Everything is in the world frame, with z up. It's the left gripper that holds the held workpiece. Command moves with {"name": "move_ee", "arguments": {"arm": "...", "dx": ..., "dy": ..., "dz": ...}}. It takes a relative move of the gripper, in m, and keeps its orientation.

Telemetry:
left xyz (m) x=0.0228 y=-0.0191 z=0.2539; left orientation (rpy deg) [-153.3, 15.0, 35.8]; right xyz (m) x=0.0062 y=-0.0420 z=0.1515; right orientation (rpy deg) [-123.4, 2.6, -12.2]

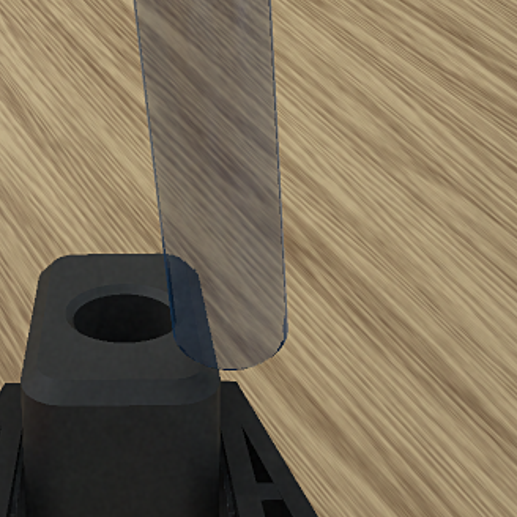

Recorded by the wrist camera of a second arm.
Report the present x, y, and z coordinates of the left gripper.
x=0.0228 y=-0.0191 z=0.2539
